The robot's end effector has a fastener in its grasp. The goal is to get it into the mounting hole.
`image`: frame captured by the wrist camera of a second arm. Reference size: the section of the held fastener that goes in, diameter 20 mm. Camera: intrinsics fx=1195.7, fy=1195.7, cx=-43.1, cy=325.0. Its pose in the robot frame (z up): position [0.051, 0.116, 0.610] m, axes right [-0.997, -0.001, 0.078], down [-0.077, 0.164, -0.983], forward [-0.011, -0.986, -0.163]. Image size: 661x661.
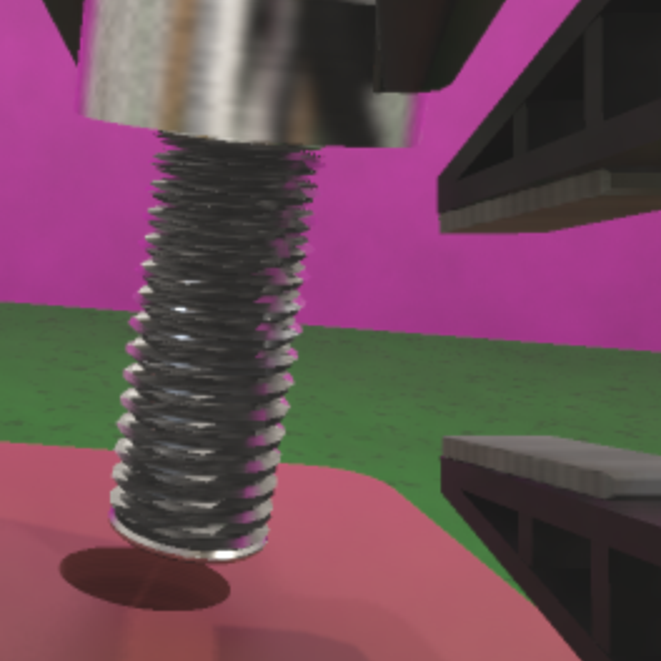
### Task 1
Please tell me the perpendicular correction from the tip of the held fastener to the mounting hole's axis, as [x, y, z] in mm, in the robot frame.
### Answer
[4.4, -0.9, 0.0]
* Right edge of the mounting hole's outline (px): (230, 589)
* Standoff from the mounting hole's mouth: 6.6 mm
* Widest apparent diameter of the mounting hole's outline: 173 px
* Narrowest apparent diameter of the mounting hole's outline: 60 px

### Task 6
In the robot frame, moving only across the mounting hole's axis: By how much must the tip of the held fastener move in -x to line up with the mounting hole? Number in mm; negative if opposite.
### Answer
-4.4
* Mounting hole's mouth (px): (143, 576)

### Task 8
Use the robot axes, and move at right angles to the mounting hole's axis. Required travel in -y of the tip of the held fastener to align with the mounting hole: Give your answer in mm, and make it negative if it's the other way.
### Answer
0.9

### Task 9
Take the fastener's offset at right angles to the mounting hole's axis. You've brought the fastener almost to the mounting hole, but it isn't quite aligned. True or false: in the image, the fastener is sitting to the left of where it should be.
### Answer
False

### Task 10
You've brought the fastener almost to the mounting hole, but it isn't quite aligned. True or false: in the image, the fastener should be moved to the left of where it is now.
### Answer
True
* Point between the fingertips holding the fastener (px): (242, 87)
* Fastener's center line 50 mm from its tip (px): (242, 121)

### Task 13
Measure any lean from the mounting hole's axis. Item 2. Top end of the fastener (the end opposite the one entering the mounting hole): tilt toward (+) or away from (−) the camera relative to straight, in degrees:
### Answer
5°
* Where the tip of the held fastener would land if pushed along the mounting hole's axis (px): (180, 582)
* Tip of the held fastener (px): (185, 531)

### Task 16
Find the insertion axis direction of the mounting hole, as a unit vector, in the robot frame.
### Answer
[0.00, 0.00, -1.00]
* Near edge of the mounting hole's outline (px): (138, 608)
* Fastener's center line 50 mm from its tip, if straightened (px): (233, 119)
